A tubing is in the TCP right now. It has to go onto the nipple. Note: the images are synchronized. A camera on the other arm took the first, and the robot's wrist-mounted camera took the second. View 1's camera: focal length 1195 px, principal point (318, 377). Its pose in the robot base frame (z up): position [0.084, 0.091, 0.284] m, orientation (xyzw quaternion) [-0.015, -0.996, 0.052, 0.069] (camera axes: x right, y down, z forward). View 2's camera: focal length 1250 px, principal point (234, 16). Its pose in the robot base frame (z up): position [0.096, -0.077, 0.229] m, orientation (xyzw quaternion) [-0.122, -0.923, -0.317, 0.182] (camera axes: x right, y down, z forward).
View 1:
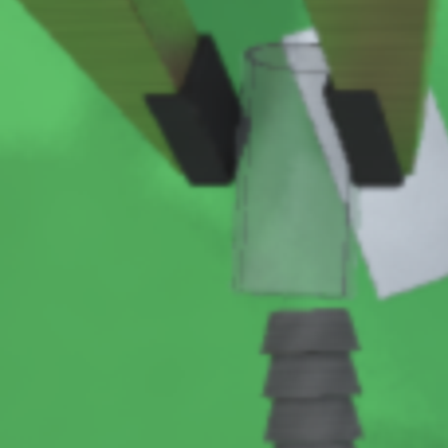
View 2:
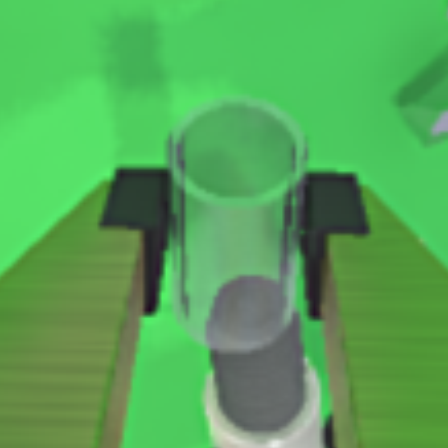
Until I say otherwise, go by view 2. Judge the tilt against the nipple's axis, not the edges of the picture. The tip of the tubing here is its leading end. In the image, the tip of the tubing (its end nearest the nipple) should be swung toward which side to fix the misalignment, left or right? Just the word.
right
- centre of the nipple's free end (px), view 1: (309, 310)
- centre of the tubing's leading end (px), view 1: (292, 295)
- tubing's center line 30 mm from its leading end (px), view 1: (303, 77)
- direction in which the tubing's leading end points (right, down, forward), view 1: [-0.05, 1.00, 0.03]
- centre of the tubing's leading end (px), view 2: (232, 298)
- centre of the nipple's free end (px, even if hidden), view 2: (251, 307)
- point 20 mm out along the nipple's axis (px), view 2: (240, 223)
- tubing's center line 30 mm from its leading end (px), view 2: (236, 163)
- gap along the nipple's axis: 2.2 mm
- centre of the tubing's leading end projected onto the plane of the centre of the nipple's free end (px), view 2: (234, 306)
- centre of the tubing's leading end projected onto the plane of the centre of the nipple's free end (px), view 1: (293, 311)
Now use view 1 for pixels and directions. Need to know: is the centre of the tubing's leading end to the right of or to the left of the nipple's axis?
left
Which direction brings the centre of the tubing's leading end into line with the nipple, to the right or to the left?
right
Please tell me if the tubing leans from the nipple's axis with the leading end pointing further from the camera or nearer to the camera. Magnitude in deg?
further, 2 deg
